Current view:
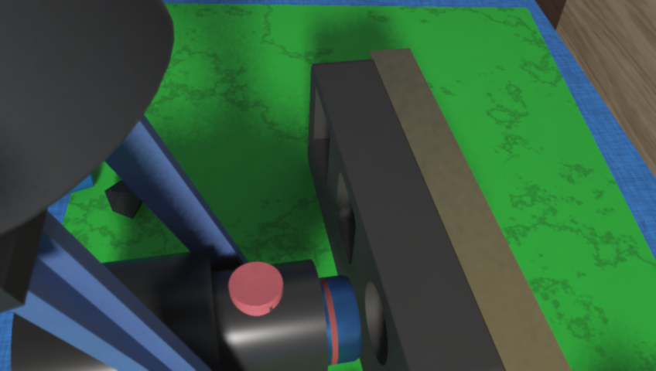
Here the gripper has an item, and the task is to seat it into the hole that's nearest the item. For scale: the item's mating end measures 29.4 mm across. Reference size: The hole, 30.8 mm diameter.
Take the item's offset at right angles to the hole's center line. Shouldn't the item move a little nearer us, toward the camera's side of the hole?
No

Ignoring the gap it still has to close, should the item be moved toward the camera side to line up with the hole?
No

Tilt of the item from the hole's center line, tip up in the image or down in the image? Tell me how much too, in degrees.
0 degrees

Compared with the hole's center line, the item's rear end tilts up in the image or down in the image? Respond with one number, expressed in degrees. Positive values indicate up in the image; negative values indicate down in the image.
0
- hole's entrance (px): [375, 323]
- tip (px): [351, 316]
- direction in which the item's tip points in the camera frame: [0.98, -0.11, 0.17]
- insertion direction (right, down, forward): [0.98, -0.11, 0.17]
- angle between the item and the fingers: 68 degrees
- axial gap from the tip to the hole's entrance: 11.8 mm
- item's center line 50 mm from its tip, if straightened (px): [204, 339]
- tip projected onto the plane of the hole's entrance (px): [384, 311]
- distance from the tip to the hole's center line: 17.2 mm
